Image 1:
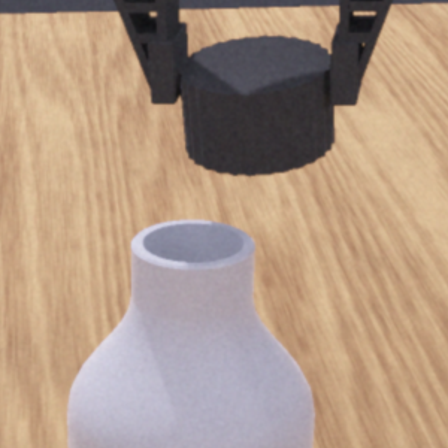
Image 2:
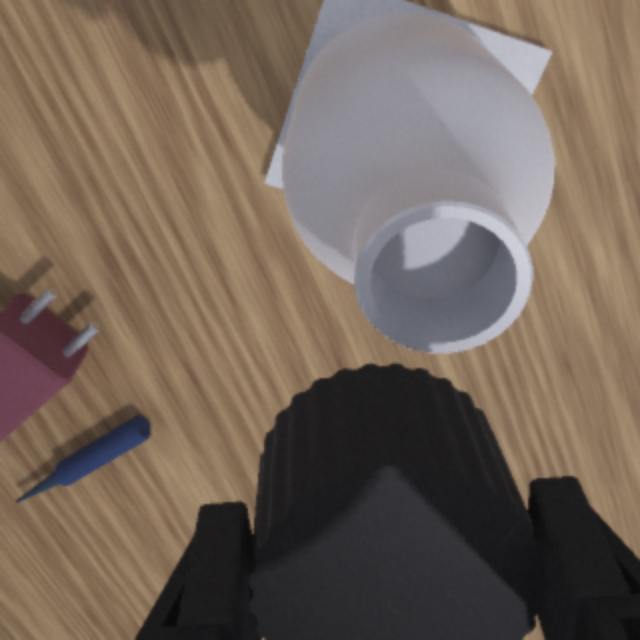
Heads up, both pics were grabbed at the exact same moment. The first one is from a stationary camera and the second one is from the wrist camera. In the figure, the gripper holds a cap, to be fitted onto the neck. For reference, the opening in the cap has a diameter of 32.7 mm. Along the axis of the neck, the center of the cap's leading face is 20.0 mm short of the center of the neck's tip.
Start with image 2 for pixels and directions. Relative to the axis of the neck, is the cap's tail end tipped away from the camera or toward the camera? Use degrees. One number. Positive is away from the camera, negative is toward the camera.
-6
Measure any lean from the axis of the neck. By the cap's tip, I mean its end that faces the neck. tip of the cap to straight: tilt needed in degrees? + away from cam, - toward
-6°
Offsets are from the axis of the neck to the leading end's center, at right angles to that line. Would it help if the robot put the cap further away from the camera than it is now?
No
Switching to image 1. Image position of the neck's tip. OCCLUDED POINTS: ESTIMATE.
(193, 242)
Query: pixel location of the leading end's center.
(260, 143)
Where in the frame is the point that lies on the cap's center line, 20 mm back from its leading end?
(255, 69)
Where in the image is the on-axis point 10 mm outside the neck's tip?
(193, 205)
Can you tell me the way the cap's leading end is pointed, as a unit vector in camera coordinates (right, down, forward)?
[0.10, 0.81, 0.57]
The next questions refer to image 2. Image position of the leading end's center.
(379, 468)
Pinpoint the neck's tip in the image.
(443, 282)
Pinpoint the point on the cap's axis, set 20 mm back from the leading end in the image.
(397, 581)
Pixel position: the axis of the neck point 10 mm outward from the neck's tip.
(451, 317)
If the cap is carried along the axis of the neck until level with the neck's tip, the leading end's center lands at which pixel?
(373, 381)
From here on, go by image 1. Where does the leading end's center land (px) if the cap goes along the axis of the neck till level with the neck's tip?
(257, 215)
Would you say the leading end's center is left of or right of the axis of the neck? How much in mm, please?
Right, 16.5 mm
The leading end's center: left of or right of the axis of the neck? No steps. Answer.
Right
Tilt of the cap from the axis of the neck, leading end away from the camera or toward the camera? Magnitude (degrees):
Away, 6 degrees
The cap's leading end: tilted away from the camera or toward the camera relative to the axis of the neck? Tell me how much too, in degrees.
Away, 6 degrees
